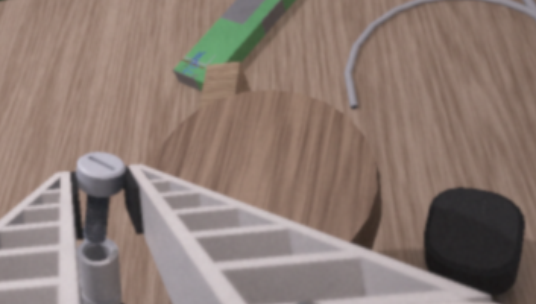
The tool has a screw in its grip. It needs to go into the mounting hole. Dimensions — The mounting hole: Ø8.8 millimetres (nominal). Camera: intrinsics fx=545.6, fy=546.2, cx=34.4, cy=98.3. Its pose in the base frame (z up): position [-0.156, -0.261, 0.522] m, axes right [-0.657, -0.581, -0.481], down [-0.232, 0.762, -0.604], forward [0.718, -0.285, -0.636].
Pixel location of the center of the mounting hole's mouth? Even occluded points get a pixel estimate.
[97, 250]
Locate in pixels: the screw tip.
[94, 237]
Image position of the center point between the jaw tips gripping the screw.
[100, 189]
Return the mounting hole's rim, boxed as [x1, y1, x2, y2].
[85, 242, 110, 259]
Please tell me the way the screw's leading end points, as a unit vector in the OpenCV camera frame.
[-0.03, 0.91, 0.41]
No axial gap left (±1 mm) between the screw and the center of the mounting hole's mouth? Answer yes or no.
No
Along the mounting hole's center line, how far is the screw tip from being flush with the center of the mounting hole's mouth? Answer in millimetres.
7.0 mm
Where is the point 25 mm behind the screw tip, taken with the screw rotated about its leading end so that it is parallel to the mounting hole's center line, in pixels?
[88, 175]
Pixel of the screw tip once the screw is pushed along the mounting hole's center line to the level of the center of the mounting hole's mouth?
[96, 253]
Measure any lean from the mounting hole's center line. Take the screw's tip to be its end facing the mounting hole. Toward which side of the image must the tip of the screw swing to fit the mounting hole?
Right
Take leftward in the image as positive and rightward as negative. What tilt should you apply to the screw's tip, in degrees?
-9°
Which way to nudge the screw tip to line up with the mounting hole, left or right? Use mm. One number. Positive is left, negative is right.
-0.6
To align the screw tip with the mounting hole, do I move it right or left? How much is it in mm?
Right, 0.6 mm
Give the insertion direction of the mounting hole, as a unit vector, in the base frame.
[0.00, 0.50, -0.86]
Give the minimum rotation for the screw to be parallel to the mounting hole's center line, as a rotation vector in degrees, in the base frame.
[-6, 5, 3]
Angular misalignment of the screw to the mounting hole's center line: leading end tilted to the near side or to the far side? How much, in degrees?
0 degrees
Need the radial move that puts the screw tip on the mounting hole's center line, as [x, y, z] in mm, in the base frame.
[0.7, -1.3, -0.8]
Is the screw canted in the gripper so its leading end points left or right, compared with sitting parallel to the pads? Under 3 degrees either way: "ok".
Left
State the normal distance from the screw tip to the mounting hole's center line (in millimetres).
1.7 mm
